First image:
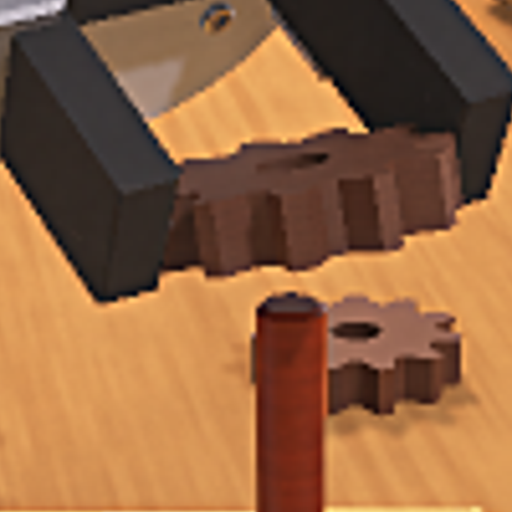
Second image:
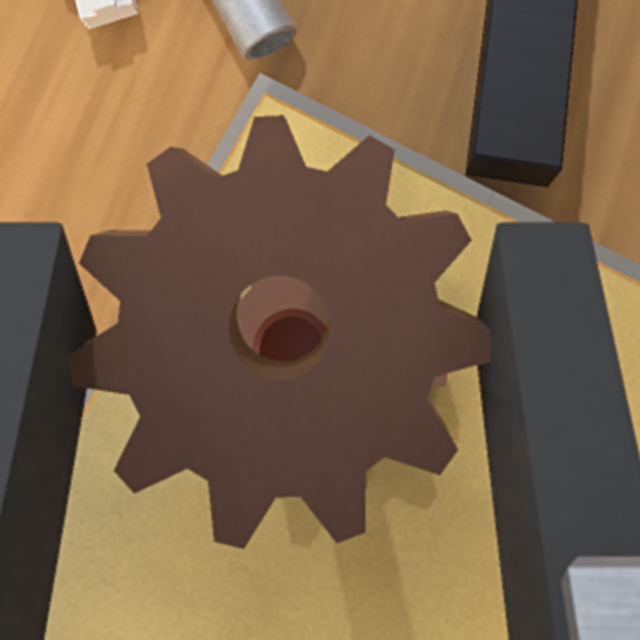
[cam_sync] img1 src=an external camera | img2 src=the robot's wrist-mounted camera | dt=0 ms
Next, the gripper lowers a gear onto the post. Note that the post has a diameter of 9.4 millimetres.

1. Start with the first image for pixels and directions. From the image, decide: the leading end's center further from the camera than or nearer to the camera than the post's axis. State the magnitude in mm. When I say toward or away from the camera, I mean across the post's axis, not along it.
Nearer, 2.9 mm
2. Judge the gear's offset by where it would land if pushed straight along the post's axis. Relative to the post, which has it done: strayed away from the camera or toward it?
toward
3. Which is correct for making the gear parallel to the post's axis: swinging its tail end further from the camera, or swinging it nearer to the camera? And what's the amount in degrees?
Nearer, 8°
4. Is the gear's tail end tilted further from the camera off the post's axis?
Yes
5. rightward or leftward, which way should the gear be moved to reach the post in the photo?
leftward
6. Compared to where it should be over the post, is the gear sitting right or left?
right
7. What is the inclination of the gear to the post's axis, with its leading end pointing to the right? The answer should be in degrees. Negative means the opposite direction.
9
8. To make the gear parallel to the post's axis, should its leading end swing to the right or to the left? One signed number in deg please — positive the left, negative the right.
9
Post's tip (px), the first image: [290, 303]
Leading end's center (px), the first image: [303, 235]
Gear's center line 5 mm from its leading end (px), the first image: [297, 197]
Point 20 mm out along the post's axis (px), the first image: [290, 157]
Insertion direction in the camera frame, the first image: [0.04, 0.91, 0.41]
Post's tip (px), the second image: [291, 349]
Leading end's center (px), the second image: [283, 313]
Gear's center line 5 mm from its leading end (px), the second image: [281, 320]
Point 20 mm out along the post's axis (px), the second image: [272, 343]
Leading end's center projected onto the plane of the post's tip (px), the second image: [292, 319]
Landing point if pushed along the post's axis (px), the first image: [303, 311]
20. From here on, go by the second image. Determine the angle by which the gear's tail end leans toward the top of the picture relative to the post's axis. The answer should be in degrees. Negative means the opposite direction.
-11
